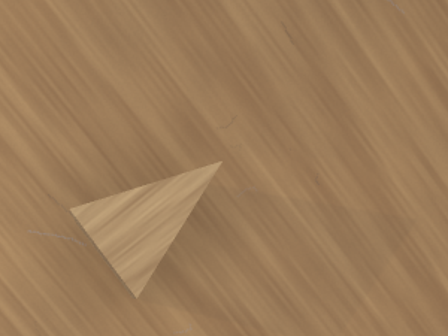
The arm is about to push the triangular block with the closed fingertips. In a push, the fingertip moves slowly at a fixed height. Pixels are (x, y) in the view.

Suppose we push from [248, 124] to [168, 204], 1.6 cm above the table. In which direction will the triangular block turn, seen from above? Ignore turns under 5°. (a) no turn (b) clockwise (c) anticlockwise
b
